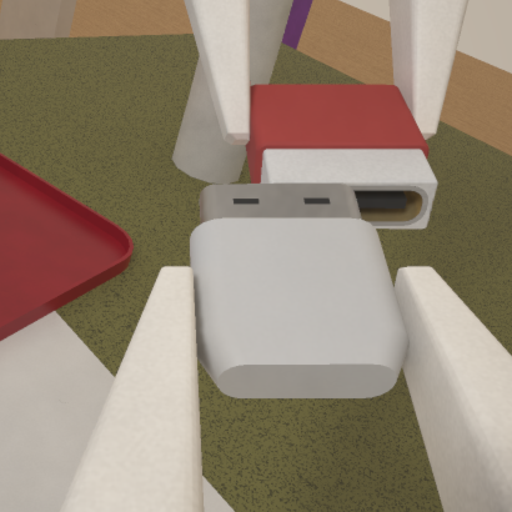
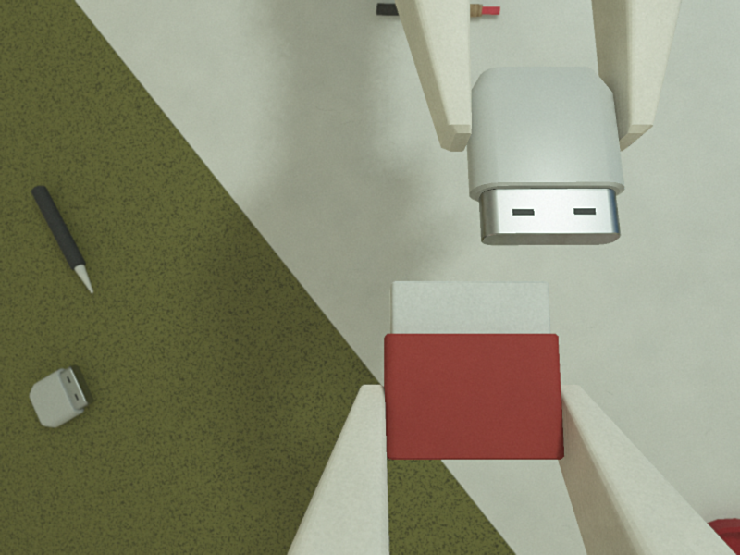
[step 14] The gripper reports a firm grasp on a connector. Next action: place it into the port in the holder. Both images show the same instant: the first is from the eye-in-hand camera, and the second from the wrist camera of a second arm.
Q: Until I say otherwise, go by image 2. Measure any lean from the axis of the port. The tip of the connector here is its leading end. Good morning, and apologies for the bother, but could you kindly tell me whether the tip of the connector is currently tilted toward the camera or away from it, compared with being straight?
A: Toward
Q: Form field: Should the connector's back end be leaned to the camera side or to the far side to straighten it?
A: The back end should be leaned 6° to the camera side.
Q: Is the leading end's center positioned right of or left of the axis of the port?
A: Right
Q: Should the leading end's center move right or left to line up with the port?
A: Left
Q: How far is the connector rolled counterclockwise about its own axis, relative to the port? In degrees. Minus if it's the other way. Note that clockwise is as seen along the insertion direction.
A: 0
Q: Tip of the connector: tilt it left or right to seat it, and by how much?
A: Left by 2°
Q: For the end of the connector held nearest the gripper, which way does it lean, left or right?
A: left
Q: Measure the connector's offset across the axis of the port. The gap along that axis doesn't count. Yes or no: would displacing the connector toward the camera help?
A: No
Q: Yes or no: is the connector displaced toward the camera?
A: Yes
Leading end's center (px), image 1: (276, 198)
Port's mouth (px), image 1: (350, 206)
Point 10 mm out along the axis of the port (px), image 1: (360, 238)
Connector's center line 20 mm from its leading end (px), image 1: (290, 280)
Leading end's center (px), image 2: (550, 239)
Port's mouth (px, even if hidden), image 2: (465, 285)
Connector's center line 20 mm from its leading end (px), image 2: (542, 154)
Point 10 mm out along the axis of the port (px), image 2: (464, 242)
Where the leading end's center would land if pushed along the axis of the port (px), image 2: (552, 279)
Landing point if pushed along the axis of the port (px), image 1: (271, 171)
